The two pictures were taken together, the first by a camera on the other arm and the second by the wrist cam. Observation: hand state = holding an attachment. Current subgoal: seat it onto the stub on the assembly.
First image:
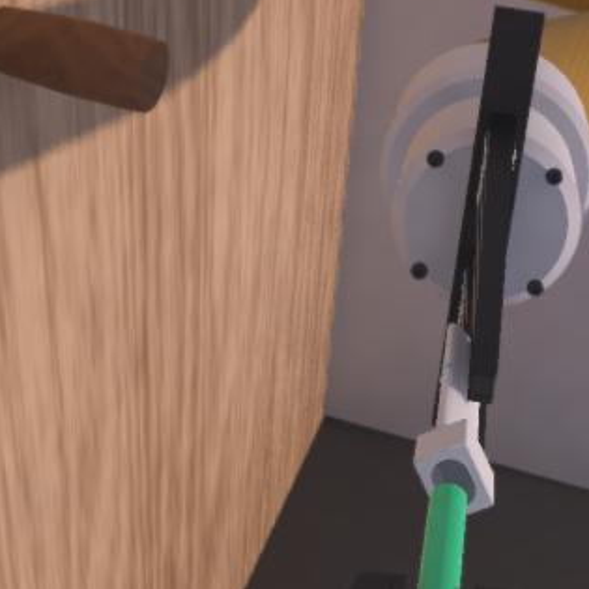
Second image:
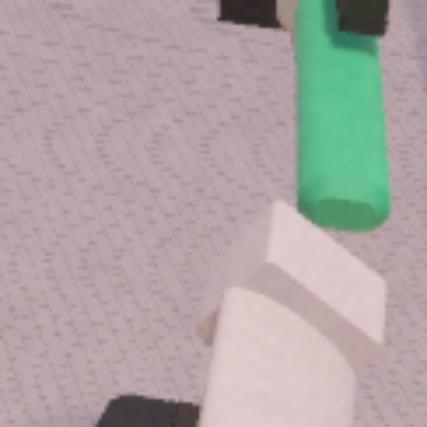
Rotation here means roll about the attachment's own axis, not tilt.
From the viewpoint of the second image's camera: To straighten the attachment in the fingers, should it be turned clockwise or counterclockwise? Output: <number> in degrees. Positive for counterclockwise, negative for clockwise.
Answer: 31
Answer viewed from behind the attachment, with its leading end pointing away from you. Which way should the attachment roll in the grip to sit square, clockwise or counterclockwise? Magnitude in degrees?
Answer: Counterclockwise, 31°
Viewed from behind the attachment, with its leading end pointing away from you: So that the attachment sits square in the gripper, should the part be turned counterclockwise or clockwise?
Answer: Counterclockwise
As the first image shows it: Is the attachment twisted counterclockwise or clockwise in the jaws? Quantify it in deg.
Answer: Counterclockwise, 31°
